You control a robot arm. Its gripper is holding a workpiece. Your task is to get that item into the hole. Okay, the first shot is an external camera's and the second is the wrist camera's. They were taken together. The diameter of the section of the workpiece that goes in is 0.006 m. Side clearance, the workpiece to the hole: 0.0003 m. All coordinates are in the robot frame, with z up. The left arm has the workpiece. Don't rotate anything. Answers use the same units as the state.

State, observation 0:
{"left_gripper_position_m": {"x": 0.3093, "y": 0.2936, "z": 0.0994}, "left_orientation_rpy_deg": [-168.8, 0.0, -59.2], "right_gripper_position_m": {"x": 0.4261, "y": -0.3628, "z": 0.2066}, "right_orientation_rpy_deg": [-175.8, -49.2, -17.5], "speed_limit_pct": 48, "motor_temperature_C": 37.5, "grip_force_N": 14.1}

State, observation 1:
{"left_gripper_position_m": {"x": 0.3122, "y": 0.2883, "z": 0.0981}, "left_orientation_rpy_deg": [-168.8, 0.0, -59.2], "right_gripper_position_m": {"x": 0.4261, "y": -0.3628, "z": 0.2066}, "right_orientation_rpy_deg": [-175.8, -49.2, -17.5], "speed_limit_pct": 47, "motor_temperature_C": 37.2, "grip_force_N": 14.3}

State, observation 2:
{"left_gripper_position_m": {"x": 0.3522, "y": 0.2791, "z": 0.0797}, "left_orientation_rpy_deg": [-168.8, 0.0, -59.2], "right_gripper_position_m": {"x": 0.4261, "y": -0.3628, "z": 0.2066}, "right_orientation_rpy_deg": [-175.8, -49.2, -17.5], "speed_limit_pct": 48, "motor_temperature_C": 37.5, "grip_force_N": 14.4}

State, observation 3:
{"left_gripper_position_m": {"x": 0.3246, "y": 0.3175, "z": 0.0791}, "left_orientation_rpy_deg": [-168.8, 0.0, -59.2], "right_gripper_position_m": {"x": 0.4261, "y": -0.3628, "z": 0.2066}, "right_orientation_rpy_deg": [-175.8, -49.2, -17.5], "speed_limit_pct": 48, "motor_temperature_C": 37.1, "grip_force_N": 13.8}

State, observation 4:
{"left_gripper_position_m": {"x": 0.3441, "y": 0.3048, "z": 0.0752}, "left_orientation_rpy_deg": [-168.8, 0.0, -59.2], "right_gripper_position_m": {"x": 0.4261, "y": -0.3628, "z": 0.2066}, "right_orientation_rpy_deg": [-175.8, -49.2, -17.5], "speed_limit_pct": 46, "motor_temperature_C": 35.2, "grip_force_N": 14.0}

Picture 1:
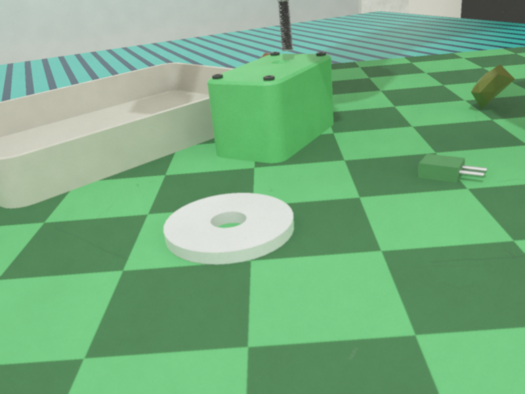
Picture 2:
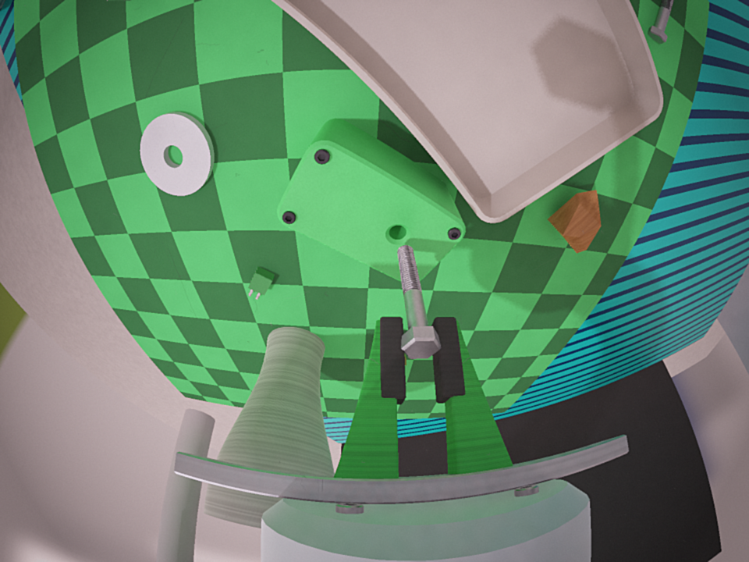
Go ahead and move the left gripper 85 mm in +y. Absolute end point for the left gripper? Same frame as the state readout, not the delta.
{"x": 0.3441, "y": 0.3898, "z": 0.0752}
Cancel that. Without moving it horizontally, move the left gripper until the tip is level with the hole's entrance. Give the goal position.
{"x": 0.3441, "y": 0.3048, "z": 0.0703}
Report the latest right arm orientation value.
[-175.8, -49.2, -17.5]
